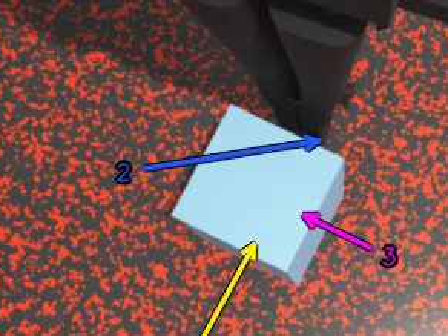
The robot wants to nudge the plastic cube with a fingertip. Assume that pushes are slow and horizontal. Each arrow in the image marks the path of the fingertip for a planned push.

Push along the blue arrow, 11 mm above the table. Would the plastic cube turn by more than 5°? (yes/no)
yes
